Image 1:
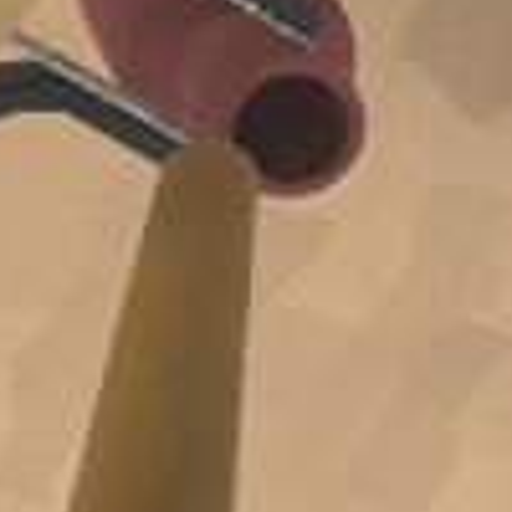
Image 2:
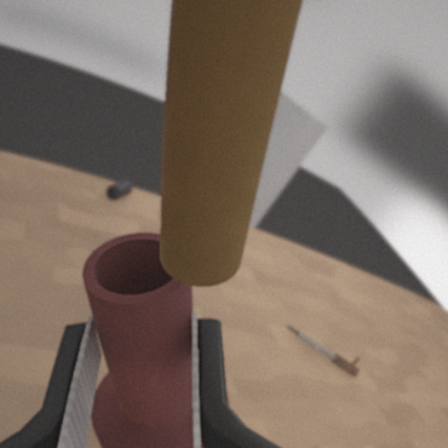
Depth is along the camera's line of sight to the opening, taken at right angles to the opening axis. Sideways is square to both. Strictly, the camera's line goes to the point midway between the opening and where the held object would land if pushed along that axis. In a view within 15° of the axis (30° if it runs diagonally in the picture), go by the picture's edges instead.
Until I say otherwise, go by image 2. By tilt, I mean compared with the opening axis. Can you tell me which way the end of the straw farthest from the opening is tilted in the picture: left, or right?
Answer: Right

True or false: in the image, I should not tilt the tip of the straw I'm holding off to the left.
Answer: True

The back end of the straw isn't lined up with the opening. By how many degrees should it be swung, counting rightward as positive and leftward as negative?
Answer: -4°

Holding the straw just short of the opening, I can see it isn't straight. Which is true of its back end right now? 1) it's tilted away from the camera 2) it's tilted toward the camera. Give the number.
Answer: 2

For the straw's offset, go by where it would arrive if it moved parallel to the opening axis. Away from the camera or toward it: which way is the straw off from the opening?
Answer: toward

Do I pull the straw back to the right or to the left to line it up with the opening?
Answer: left
